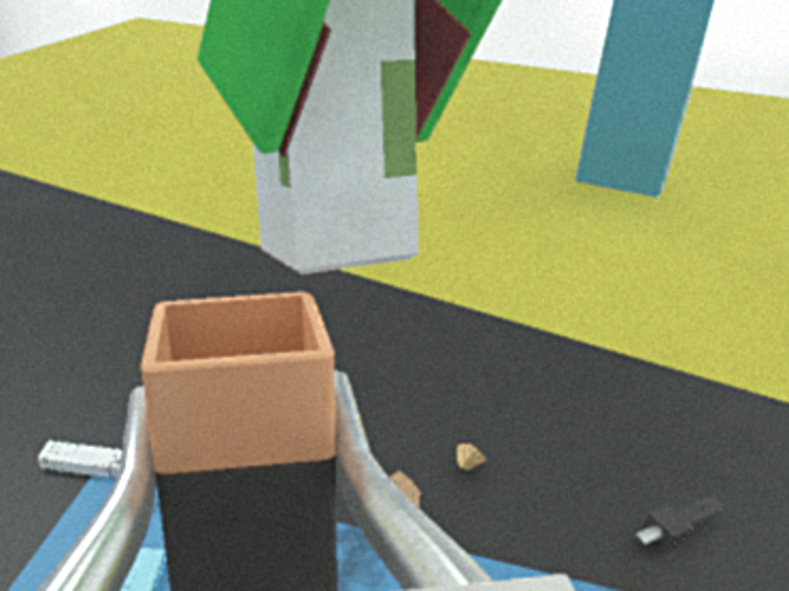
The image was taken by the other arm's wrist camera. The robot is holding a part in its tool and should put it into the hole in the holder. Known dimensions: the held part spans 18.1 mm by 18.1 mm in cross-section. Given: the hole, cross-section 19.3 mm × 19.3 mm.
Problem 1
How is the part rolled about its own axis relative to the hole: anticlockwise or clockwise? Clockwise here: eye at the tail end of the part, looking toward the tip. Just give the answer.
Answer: anticlockwise

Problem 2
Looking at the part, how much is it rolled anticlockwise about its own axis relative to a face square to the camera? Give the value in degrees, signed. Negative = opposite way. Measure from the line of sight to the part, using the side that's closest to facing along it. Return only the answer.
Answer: 20

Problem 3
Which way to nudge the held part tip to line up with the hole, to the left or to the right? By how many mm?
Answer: 14.3 mm left

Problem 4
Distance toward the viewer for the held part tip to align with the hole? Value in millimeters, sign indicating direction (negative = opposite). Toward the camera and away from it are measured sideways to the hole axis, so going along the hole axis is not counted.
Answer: 17.5

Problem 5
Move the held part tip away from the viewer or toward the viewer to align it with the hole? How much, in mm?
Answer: 17.5 mm toward

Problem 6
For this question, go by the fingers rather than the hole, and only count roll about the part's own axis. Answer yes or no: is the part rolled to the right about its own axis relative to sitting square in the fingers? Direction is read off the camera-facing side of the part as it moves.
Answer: no

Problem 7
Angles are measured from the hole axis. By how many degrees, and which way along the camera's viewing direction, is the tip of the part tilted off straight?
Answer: 5° toward the camera

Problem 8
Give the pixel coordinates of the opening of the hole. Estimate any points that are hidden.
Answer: (235, 325)

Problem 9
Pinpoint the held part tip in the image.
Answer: (335, 256)

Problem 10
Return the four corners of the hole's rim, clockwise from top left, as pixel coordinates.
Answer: (165, 304), (301, 295), (320, 350), (154, 362)

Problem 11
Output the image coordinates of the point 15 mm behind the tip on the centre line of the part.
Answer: (330, 154)

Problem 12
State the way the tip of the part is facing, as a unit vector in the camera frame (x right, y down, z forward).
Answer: [0.07, 0.96, 0.27]

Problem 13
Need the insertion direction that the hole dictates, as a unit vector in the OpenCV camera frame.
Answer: [0.04, 0.93, 0.36]

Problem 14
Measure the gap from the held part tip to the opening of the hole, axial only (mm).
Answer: 3.4

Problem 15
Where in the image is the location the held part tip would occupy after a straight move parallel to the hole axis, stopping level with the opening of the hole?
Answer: (336, 278)

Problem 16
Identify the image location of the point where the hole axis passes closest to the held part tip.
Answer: (234, 300)
